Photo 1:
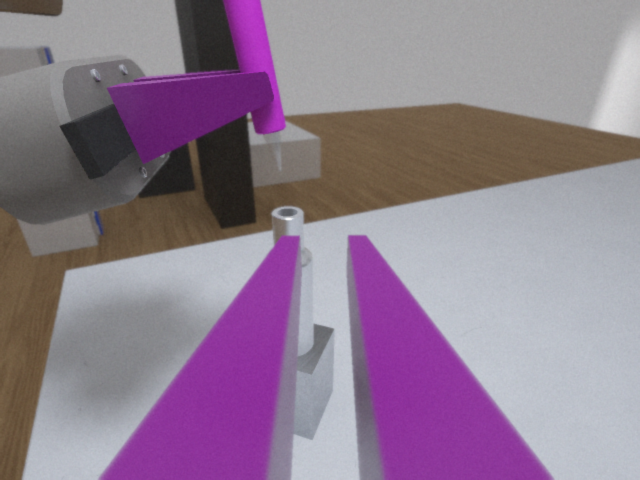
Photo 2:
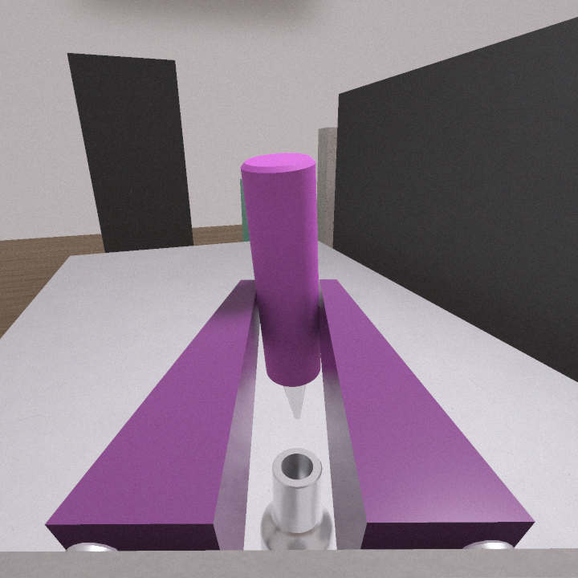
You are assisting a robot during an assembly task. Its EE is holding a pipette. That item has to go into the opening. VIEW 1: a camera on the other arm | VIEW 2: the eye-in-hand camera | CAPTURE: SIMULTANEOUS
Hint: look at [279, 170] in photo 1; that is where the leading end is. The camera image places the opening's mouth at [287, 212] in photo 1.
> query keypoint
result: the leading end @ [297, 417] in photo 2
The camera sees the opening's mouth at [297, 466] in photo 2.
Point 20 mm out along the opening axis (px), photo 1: [286, 178]
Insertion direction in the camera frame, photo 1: [-0.01, 0.88, 0.48]
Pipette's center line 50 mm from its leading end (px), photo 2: [287, 283]
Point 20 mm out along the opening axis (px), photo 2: [297, 420]
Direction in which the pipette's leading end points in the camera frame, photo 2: [0.06, 0.86, 0.50]
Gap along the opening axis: 24 mm
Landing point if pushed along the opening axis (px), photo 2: [296, 473]
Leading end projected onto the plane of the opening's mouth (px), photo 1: [281, 212]
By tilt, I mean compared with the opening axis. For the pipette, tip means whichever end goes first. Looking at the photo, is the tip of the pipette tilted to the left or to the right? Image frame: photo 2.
To the right.
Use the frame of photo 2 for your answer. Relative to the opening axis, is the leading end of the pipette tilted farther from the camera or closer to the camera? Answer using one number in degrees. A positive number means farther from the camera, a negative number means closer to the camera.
10
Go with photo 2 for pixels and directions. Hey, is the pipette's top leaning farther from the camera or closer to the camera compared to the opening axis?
Closer
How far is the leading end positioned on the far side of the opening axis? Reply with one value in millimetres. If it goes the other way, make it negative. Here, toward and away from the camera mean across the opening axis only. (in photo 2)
-3
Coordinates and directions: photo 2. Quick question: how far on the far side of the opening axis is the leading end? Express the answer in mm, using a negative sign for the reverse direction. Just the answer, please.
-3
